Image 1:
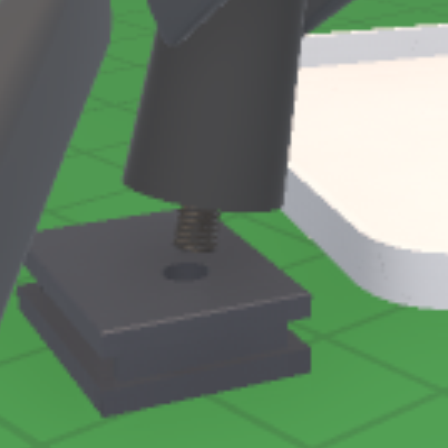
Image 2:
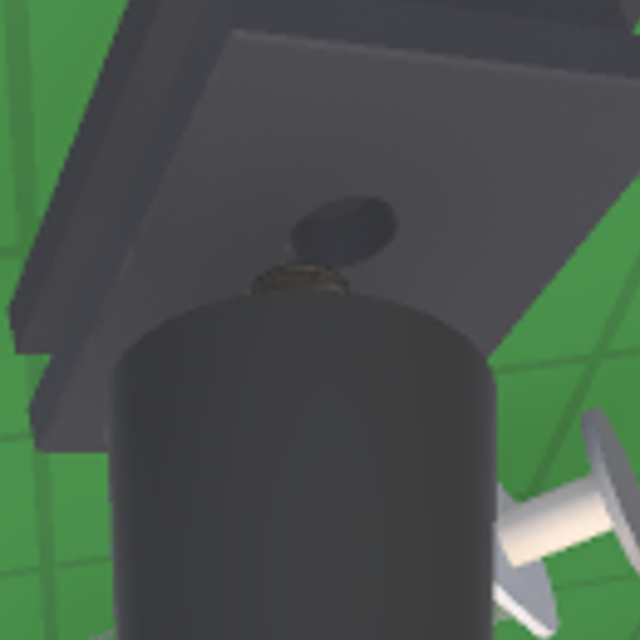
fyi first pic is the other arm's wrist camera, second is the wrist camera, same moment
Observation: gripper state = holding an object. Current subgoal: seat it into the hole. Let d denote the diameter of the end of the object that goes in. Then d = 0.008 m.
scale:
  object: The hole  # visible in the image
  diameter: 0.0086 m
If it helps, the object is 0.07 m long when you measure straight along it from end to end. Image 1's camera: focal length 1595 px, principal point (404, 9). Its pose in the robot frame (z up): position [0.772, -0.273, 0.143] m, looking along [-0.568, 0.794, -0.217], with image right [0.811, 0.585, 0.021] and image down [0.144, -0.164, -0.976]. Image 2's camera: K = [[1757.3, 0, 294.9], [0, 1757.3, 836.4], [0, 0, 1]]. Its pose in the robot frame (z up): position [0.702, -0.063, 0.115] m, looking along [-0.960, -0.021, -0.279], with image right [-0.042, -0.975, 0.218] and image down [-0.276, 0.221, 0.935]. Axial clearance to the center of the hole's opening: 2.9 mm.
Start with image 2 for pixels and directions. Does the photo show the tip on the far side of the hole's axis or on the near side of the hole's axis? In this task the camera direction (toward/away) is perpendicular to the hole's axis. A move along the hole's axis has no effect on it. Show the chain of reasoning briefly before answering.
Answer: Image 2: tip at (300, 292), hole at (343, 233)
Image 1: tip at (193, 247), hole at (185, 271)
Let g be the gap along the axis, d the offset away from image 2's camera, and s the offset to the right in image 2
s ≈ -4.3 mm
In image 2 it looks 3.1 mm out along the axis: 0.83 g + 0.56 d + 0.01 s = 3.1
In image 1 it looks 1.4 mm across the axis (right is positive): -0.8 d - 0.6 s = 1.4
Solving: g = 2.8 mm, d = 1.5 mm
So: far side
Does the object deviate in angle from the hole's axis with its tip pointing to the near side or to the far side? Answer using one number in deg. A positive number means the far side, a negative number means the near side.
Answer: 4
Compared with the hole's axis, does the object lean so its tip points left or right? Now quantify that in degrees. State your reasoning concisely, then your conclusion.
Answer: Tip at (300, 292)
20 mm back along its center line: (303, 526)
If it were straight, that would be at (360, 524)
The difference has a component of 55.0 px left
At about 13.73 px/mm, that's 55.0 / 13.73 = 4.0 mm
Its tail end leans asin(4.0 / 20) = 12° that way, so its tip points right
So: 12° right
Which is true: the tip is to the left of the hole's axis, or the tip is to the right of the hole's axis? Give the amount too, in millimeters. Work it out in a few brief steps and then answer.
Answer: Tip at (300, 292), hole at (343, 233)
Gap along the axis ≈ 2.9 mm
Pushed straight in, it lands at (292, 260)
Its miss has a component of 56.7 px left
Scale that way ≈ 13.17 px/mm
Offset = 56.7 / 13.17 = 4.3 mm
So: 4.3 mm left
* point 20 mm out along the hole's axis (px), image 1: (184, 163)
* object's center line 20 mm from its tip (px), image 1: (212, 137)
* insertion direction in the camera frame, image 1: [-0.02, 0.98, 0.22]
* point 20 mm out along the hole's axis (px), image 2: (405, 465)
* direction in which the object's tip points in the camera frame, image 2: [-0.01, -0.95, 0.32]
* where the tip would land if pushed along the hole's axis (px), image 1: (193, 262)
